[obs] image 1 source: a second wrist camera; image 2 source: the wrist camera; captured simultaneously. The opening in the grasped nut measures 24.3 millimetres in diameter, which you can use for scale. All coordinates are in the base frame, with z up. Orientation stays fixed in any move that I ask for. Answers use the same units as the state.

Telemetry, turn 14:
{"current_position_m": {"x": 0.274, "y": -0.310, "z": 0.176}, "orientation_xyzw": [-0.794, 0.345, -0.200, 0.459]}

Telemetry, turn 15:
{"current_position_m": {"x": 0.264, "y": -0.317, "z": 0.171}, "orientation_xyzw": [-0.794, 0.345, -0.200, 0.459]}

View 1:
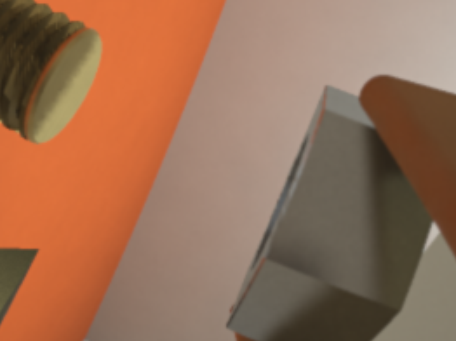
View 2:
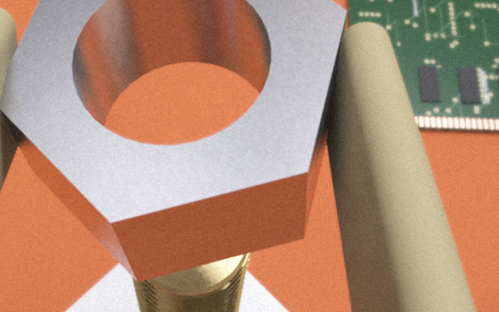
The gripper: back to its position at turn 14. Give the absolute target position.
{"x": 0.274, "y": -0.310, "z": 0.176}
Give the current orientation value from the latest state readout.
[-0.794, 0.345, -0.200, 0.459]
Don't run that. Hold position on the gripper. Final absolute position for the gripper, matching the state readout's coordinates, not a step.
{"x": 0.264, "y": -0.317, "z": 0.171}
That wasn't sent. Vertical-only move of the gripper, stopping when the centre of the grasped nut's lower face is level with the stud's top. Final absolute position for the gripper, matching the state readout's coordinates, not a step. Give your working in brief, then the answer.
Now at {"x": 0.264, "y": -0.317, "z": 0.171}
Move by {"x": 0.000, "y": 0.000, "z": -0.042}
x: 0.264 + 0.000 = 0.264
y: -0.317 + 0.000 = -0.317
z: 0.171 - 0.042 = 0.129
So: {"x": 0.264, "y": -0.317, "z": 0.129}
